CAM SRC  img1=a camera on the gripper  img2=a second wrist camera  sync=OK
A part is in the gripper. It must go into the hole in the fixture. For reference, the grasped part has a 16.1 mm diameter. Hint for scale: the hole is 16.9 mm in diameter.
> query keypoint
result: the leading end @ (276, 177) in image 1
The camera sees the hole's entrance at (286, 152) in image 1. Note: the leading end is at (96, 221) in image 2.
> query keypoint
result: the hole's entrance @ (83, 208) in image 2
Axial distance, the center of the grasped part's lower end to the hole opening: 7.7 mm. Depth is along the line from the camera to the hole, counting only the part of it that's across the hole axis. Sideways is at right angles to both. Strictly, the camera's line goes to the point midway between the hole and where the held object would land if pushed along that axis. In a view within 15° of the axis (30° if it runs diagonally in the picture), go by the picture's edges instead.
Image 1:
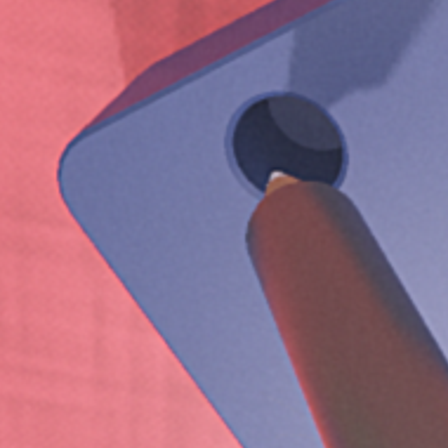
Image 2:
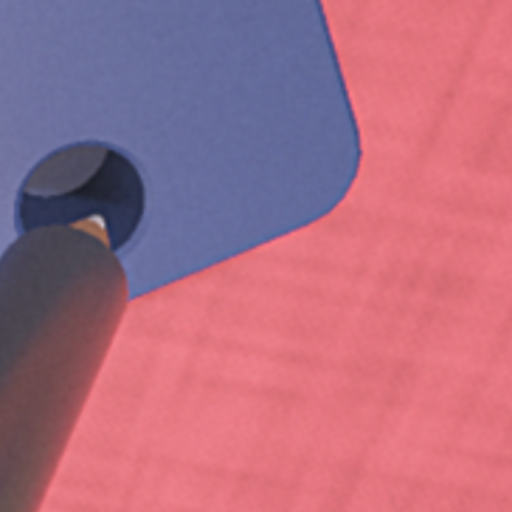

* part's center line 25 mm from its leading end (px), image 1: (307, 240)
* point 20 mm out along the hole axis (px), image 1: (258, 198)
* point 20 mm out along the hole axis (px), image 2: (113, 269)
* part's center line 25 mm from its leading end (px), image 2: (58, 293)
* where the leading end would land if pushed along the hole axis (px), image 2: (85, 199)
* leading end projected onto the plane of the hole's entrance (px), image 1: (286, 160)
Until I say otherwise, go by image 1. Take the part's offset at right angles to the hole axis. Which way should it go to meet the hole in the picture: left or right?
Left
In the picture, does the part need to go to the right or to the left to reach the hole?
It needs to go to the left.
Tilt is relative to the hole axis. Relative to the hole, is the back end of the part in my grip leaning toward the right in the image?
Yes
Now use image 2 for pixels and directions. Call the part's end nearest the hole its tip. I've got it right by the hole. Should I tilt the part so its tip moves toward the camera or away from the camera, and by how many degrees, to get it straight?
Tip toward the camera, 12°
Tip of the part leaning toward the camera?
No
